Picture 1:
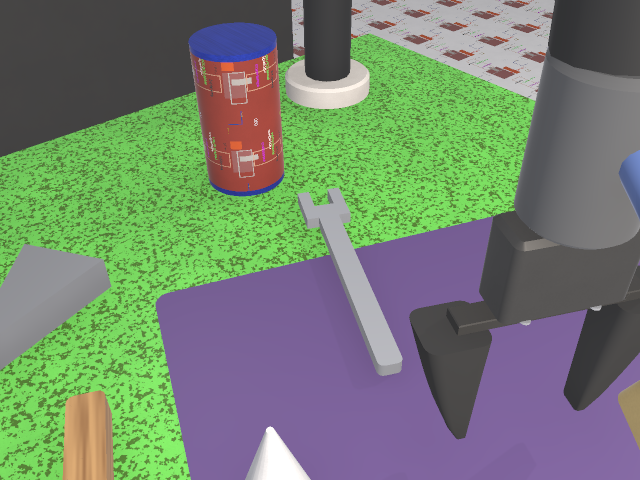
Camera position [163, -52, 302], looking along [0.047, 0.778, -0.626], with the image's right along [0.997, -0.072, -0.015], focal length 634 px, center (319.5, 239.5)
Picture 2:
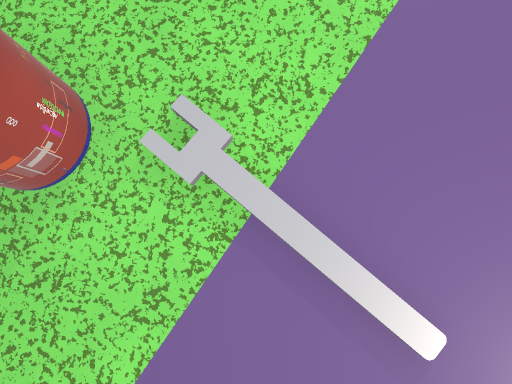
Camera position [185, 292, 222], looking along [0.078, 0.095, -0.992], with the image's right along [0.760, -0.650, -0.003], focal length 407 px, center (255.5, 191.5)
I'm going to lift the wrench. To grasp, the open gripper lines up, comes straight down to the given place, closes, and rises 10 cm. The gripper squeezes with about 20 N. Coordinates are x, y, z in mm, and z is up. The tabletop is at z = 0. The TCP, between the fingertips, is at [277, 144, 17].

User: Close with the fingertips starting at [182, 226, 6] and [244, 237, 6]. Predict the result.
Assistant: It's held firmly, and lifts cleanly.
